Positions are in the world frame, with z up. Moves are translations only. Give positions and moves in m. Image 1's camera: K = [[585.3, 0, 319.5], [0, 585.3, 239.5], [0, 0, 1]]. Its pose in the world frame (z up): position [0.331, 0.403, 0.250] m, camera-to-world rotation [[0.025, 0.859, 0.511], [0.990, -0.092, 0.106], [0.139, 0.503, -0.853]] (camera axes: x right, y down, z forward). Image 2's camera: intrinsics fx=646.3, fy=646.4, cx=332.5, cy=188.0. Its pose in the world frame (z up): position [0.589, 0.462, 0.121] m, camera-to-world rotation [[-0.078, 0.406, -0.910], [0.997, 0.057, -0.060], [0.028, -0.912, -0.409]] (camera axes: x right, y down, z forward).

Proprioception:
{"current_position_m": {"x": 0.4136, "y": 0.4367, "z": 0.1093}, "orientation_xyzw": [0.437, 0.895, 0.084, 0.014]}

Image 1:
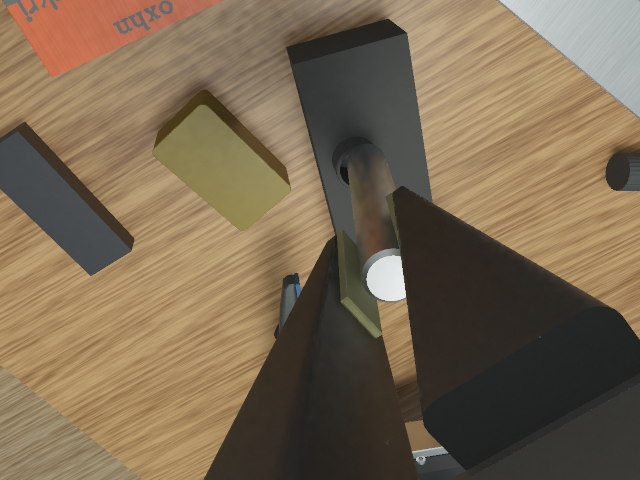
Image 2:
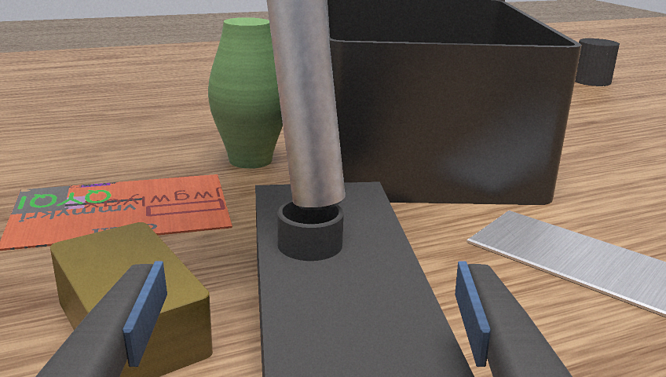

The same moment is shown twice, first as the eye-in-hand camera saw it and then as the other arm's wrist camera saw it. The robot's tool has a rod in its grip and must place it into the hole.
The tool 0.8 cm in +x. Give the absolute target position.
{"x": 0.4216, "y": 0.4367, "z": 0.1093}
